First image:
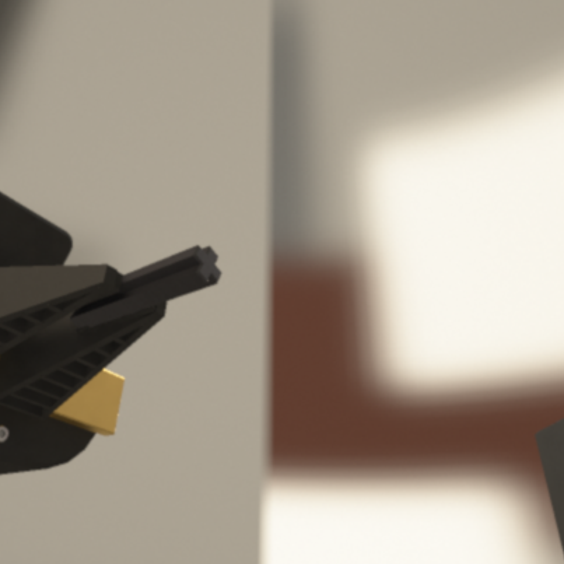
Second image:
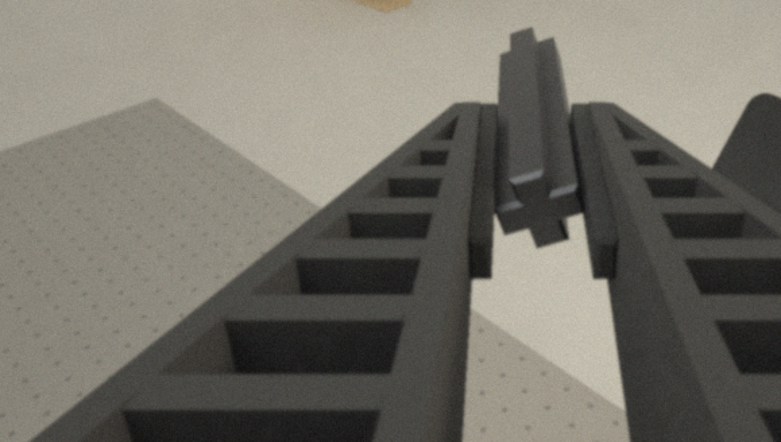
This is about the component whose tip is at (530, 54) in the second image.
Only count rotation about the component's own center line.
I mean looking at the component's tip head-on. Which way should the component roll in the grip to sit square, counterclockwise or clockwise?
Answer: Counterclockwise
